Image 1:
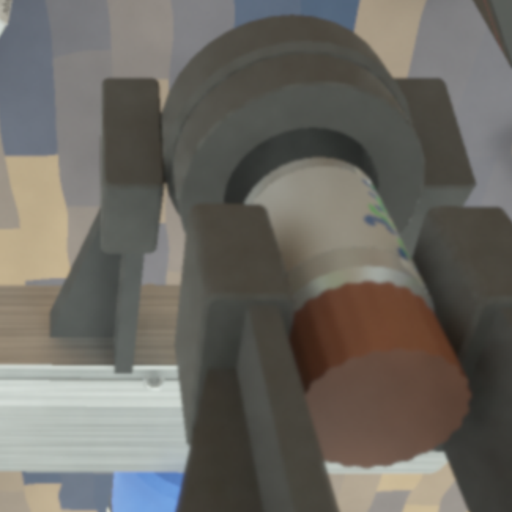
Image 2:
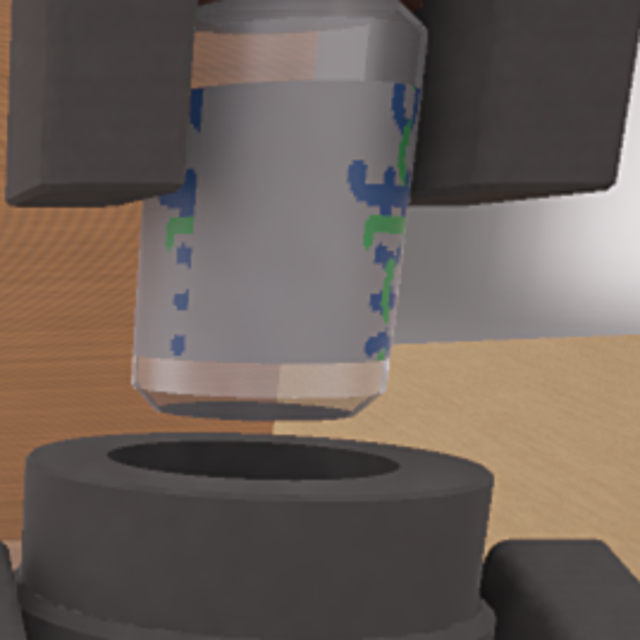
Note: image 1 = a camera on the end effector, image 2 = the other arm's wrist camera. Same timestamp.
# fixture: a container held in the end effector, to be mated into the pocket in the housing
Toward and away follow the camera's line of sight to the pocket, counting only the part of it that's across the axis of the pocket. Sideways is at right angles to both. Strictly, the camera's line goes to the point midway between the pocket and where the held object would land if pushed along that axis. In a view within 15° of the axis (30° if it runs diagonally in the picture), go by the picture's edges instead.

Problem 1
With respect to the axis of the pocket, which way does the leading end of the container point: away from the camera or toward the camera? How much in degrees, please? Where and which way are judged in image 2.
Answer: 0°
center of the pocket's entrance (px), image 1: (300, 196)
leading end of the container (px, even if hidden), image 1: (305, 210)
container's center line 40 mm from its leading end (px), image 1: (376, 398)
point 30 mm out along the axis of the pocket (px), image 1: (346, 320)
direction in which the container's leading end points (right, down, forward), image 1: [0.01, -0.62, 0.78]
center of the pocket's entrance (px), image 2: (249, 458)
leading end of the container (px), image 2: (253, 410)
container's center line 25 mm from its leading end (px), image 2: (282, 86)
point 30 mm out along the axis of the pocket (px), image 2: (283, 72)
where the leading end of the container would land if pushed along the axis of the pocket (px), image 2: (249, 458)
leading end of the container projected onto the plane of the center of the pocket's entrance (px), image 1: (300, 196)
